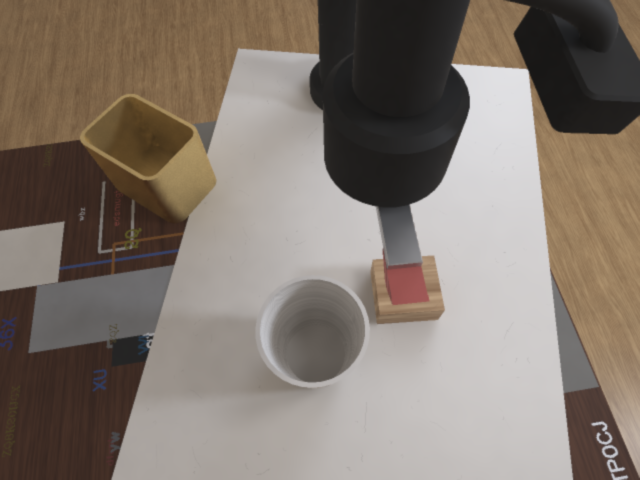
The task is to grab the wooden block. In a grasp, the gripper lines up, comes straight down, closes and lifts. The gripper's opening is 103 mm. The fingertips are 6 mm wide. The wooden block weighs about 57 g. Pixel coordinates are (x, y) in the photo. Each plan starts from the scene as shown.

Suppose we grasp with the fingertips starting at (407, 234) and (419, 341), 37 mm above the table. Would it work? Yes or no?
No

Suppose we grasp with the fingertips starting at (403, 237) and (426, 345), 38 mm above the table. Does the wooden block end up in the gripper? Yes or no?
No

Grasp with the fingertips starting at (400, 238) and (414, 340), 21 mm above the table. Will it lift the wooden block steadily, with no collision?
Yes

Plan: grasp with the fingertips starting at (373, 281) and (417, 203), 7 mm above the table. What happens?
A finger hits the wooden block on the way in.

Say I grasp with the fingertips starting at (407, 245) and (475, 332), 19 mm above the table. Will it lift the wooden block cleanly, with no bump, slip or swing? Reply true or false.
false
